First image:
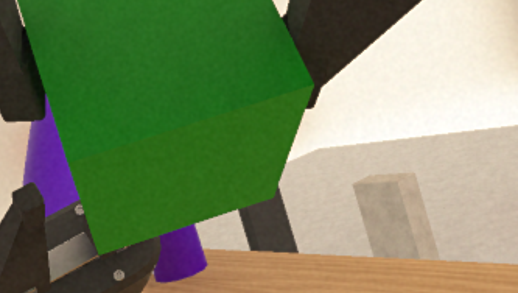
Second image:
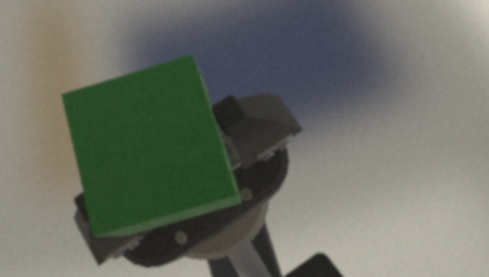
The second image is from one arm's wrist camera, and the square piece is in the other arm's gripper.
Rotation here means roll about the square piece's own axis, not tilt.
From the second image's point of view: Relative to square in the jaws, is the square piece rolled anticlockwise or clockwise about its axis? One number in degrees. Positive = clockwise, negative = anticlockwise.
17
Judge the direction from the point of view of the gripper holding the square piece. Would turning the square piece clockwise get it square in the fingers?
yes
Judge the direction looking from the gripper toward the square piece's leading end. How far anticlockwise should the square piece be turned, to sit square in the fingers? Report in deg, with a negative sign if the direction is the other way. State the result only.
-17
